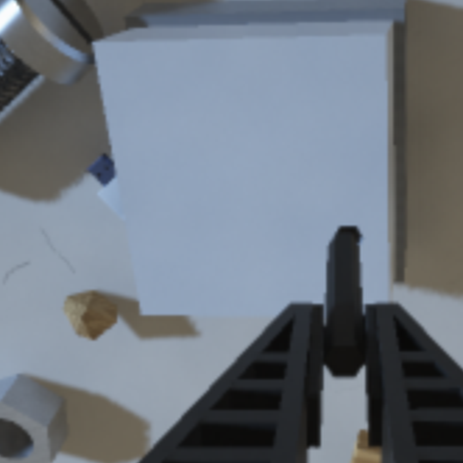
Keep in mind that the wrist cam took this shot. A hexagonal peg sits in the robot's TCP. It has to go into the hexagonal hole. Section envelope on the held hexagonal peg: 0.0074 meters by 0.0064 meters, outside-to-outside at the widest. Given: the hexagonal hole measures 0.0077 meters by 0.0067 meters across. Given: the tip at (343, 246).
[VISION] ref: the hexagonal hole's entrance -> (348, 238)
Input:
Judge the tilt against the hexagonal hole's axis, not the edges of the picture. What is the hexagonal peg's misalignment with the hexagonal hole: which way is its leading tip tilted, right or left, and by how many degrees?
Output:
Left, 6 degrees
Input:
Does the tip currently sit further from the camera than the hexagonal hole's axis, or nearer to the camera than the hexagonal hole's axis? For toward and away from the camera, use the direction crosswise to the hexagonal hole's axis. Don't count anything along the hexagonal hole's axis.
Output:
Nearer
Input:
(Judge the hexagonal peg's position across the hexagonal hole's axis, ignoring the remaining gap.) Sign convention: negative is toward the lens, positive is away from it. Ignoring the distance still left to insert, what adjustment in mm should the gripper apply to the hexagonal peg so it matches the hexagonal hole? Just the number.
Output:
2
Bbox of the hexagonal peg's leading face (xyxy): [328, 233, 358, 259]
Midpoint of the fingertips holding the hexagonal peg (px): (344, 326)
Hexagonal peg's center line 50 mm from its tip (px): (344, 352)
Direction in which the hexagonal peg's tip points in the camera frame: [0.00, -0.49, 0.87]
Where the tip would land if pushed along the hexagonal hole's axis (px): (347, 231)
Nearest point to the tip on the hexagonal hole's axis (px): (344, 253)
